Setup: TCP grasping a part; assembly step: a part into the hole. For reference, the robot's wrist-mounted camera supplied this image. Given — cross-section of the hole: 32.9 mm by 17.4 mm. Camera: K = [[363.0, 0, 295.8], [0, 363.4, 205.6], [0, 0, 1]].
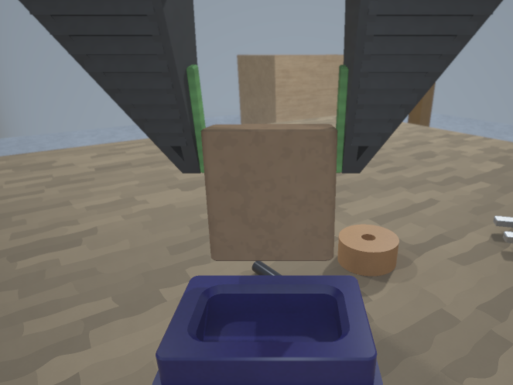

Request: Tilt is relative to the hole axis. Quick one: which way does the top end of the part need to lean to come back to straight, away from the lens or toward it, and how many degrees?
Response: Toward the lens, 6°
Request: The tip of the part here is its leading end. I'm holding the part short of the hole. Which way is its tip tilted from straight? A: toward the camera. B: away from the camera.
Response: A
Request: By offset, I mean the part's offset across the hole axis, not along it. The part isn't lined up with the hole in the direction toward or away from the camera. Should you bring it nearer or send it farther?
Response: Nearer
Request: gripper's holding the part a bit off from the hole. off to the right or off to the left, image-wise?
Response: to the right
